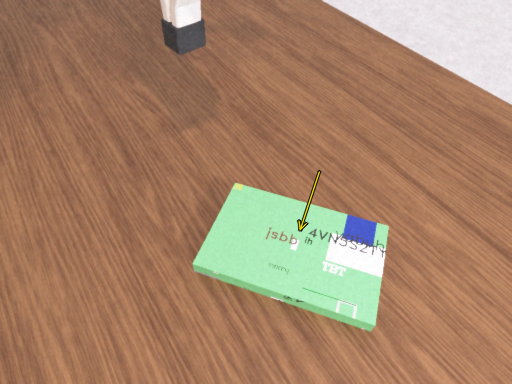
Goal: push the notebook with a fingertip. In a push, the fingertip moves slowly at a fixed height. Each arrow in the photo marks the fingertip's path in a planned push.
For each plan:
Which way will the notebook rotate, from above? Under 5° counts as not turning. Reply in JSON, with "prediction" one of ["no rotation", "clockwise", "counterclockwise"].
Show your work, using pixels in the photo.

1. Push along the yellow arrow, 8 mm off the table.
Center of mass: [294, 247]
Path: [319, 171] to [300, 229]
The line of the push goes through the center of mass.
That leaves almost no lever to turn it.
Answer: {"prediction": "no rotation"}
